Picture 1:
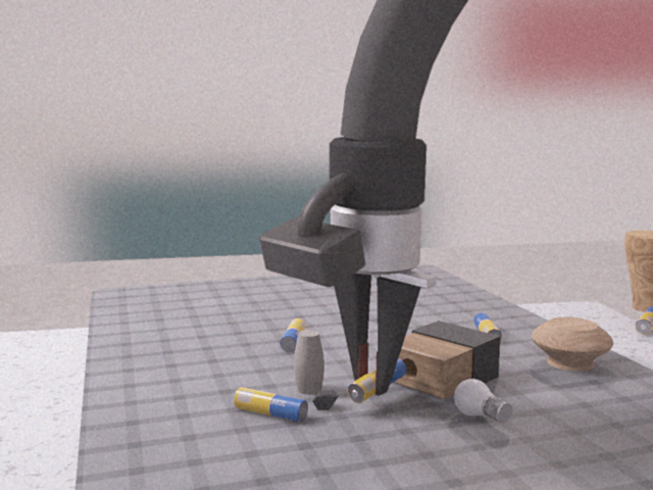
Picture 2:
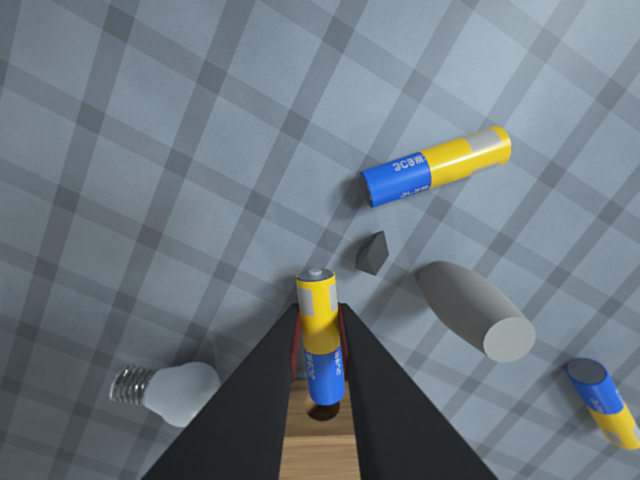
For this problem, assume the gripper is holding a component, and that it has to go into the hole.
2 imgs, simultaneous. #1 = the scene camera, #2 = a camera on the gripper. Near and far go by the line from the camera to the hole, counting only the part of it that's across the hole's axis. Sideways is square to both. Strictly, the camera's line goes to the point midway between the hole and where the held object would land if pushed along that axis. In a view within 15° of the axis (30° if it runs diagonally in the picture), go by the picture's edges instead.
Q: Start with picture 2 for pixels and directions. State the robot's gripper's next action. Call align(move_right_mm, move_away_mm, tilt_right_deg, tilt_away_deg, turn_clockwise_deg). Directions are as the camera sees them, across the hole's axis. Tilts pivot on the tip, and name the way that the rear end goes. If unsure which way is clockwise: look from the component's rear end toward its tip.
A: align(-1.9, 3.0, 5, -4, 0)
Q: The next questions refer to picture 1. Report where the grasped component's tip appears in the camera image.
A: [398, 367]
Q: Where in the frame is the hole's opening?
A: [408, 368]
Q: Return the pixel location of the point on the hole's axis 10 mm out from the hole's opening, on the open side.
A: [400, 372]
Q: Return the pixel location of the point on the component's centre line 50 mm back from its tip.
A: [355, 393]
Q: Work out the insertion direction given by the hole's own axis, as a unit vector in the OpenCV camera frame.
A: [0.71, -0.14, 0.69]
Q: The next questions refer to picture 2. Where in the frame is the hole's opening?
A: [322, 404]
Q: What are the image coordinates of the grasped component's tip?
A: [326, 391]
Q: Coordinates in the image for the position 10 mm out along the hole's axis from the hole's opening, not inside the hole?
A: [322, 385]
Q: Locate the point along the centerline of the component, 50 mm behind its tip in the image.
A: [315, 273]
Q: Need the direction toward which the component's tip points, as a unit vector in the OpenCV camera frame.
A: [0.09, 0.98, 0.19]
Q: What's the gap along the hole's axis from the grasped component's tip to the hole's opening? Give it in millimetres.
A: 10.0 mm
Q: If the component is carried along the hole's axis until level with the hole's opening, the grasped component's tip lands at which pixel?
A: [326, 410]
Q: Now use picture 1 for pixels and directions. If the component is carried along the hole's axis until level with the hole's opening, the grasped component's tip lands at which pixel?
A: [407, 363]
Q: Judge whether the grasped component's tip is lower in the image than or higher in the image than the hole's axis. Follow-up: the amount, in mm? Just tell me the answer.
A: Higher, 3.5 mm
